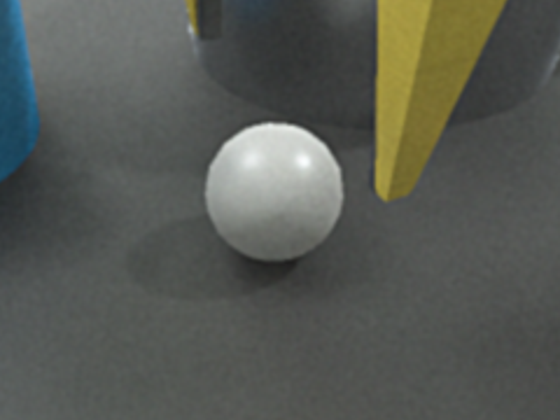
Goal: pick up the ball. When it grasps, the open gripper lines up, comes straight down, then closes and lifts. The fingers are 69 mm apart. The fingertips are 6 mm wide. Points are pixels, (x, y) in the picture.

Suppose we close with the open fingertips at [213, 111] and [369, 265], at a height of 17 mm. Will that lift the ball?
Yes
